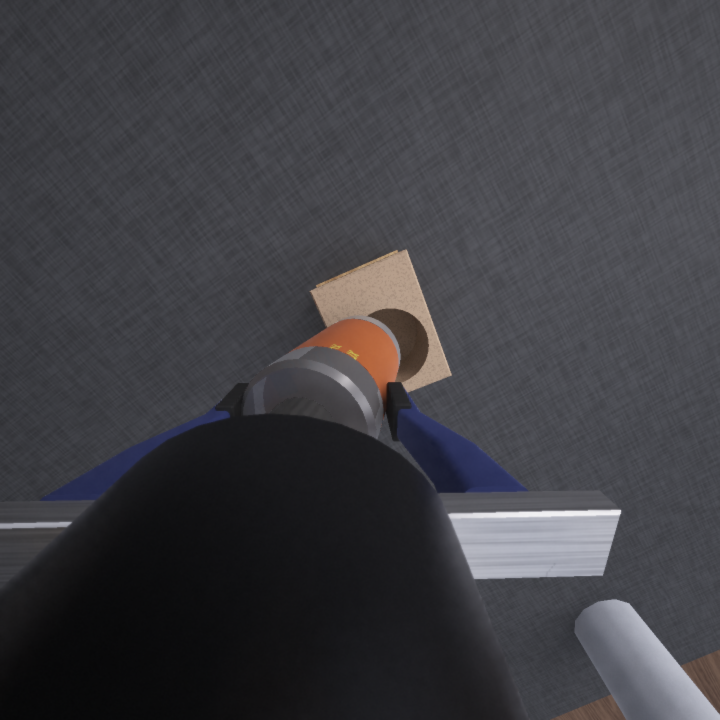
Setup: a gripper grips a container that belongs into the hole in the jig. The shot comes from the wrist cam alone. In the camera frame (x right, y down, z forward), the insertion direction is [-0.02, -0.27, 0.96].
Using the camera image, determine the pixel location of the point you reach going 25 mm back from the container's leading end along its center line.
(349, 369)
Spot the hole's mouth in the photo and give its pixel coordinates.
(389, 347)
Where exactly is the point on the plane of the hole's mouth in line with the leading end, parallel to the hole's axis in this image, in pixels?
(360, 350)
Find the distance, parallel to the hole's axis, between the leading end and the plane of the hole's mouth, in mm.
11 mm
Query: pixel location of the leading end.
(360, 354)
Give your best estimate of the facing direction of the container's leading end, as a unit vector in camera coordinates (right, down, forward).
[0.20, -0.28, 0.94]
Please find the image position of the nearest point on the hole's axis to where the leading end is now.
(391, 352)
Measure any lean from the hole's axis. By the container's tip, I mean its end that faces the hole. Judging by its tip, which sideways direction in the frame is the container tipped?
Right
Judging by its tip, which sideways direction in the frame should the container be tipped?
Left
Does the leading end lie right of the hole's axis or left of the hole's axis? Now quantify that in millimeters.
17 mm left
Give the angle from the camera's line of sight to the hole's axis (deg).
15
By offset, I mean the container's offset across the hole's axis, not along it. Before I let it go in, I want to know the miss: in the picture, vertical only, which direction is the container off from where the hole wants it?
Down
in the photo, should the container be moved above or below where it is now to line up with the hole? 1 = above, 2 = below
1
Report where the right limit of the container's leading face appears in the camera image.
(396, 356)
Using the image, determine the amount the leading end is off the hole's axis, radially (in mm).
17
